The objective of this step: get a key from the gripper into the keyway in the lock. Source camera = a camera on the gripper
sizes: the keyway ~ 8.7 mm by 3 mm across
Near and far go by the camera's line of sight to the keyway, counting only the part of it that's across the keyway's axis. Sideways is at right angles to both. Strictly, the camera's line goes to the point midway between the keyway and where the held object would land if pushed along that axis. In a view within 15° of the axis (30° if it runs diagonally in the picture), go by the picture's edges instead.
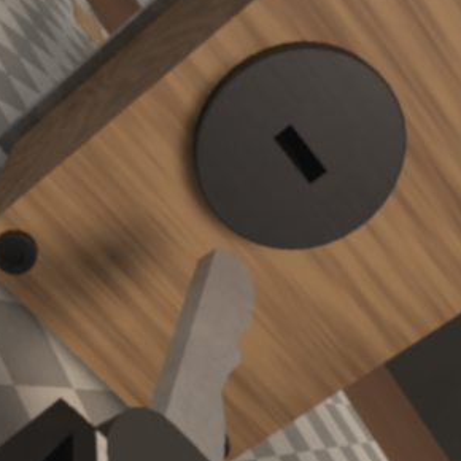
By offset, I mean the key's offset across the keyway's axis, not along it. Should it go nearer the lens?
Yes
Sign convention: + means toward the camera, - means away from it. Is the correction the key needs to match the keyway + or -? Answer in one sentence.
The correction is +.
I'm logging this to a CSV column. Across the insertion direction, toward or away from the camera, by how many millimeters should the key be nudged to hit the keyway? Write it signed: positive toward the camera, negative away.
4.8
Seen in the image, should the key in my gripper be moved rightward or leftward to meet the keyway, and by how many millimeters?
Rightward, 13.2 mm
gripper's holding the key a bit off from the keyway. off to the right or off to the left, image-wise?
to the left
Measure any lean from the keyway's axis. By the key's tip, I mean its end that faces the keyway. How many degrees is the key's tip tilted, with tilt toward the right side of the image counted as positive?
15°
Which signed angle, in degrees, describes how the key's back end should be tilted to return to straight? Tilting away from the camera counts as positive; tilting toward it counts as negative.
-2°
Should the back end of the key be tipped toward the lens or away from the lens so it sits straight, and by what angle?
Toward the lens, 2°
